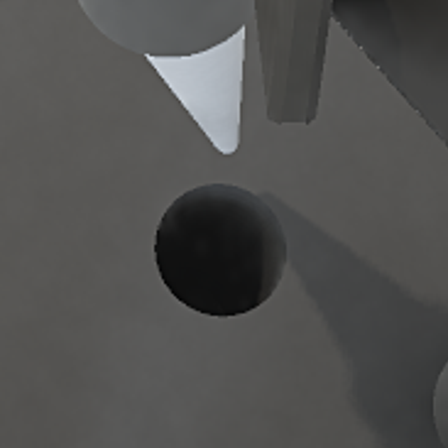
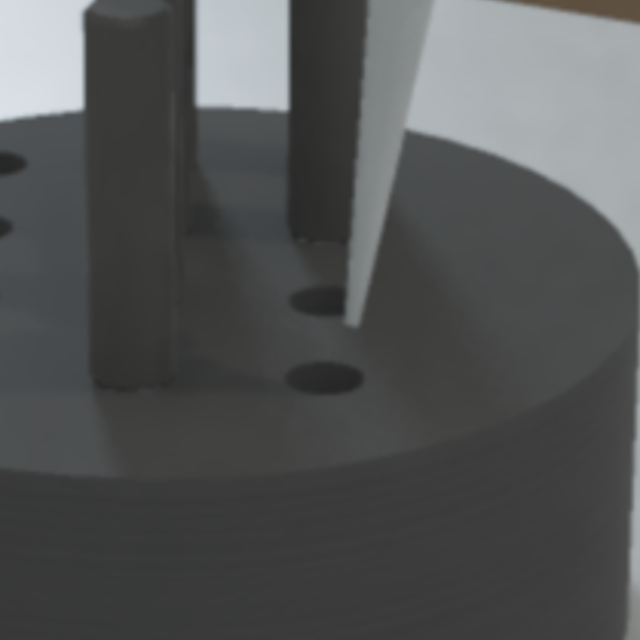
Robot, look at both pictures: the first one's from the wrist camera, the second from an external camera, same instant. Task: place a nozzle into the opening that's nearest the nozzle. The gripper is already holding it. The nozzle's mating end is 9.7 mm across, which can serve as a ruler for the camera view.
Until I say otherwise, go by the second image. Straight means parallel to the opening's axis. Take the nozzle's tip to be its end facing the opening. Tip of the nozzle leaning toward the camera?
Yes

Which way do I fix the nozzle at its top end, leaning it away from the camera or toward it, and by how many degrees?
Toward the camera, 5°

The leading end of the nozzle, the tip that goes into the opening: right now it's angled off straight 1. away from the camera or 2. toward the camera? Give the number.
2

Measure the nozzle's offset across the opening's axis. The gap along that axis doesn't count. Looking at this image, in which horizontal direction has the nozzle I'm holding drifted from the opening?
To the right.

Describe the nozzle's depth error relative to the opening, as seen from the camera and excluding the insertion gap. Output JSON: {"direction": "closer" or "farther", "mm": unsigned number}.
{"direction": "closer", "mm": 6}

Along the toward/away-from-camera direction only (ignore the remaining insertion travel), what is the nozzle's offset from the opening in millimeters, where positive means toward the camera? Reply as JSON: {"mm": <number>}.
{"mm": 6}

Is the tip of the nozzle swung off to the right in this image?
No.

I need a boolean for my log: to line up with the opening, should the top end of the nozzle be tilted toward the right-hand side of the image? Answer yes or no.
no

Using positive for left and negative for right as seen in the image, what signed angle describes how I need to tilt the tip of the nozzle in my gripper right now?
-8°
